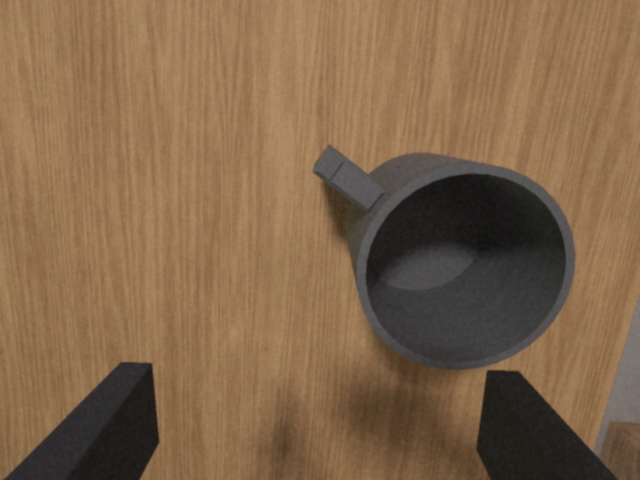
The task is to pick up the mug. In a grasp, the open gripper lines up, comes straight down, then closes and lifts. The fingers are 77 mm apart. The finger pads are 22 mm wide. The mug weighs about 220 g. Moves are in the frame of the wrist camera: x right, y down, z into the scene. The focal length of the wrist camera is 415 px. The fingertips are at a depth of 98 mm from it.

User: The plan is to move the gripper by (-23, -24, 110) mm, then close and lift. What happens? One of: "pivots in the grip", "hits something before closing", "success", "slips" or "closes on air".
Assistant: hits something before closing

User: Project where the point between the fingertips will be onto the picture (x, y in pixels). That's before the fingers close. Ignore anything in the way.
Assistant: (274, 270)
